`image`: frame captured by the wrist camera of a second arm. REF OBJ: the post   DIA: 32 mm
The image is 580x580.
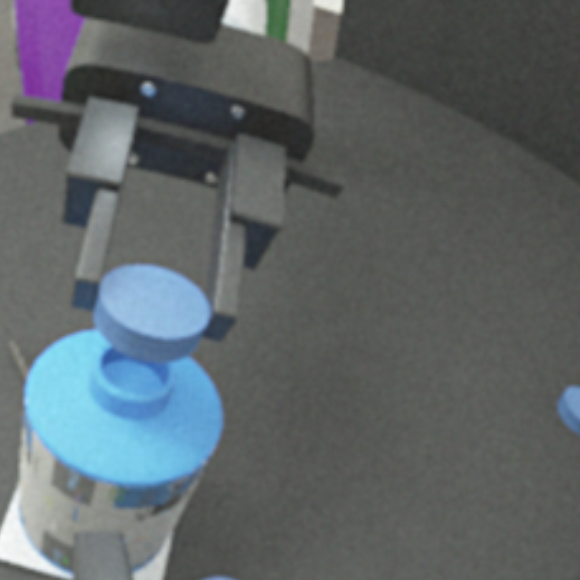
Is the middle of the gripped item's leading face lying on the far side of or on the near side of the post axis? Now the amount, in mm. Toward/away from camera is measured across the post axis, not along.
1.0 mm to the near side
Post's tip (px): (134, 367)
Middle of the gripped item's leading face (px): (147, 325)
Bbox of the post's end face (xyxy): [93, 338, 175, 399]
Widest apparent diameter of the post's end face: 84 px
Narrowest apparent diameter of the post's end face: 59 px
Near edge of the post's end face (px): (126, 397)
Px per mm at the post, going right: 2.7
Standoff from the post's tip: 22.6 mm
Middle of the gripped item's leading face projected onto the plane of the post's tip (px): (135, 369)
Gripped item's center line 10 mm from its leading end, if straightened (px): (153, 303)
